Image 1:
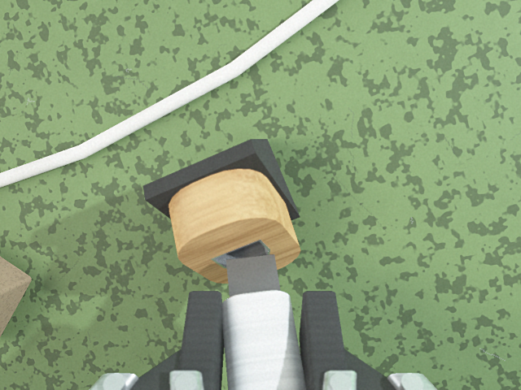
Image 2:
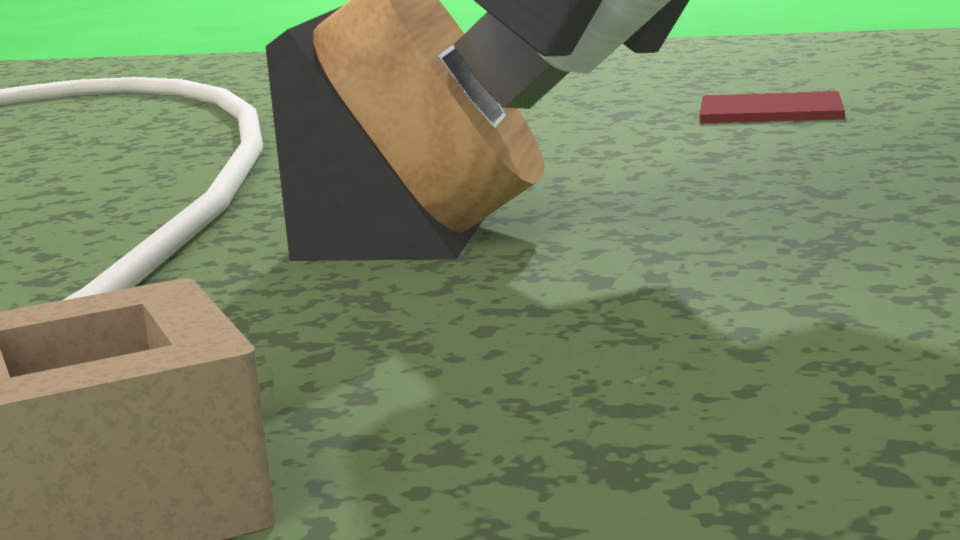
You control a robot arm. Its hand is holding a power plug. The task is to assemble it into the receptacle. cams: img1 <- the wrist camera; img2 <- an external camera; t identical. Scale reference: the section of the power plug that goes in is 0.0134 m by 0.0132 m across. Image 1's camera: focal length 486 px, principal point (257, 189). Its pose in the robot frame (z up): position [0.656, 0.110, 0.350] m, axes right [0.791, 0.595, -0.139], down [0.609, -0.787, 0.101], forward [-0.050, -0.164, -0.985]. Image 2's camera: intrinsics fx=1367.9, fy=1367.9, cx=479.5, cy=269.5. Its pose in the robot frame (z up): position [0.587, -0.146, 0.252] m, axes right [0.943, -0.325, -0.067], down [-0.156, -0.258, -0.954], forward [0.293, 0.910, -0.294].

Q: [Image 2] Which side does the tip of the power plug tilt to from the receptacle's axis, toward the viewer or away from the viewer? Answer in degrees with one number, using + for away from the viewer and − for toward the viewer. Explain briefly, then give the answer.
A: Tip at (493, 78)
10 mm back along its center line: (536, 38)
If it were straight, that would be at (542, 43)
The difference has a component of 1.2 px toward the viewer
At about 1.25 px/mm, that's 1.2 / 1.25 = 1.0 mm
Its tail end leans asin(1.0 / 10) = 6° that way, so its tip points away from the viewer
=> 6

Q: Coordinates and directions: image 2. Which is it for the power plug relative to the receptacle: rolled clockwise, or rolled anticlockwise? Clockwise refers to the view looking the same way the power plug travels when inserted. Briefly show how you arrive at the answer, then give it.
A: Across its tip, its midline runs from (471, 48) to (515, 109)
Matched to the receptacle, that would run from (466, 49) to (520, 107)
So it's rolled about 20° clockwise
=> Clockwise

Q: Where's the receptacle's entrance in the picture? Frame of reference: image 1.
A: (244, 257)

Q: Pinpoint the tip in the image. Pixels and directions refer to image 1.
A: (250, 267)

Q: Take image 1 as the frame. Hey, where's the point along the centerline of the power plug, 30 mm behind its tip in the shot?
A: (264, 374)

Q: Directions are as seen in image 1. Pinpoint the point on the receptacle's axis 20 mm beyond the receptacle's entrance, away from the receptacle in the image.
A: (262, 324)

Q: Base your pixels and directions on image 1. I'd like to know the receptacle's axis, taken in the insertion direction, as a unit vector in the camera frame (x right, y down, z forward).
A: [-0.25, -0.83, 0.50]

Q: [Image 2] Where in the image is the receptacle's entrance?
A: (474, 85)

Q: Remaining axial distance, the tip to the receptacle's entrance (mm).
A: 3.2 mm

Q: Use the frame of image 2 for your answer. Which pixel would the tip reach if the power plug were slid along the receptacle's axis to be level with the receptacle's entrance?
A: (478, 89)

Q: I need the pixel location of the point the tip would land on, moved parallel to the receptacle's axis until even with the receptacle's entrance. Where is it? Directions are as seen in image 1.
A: (248, 257)
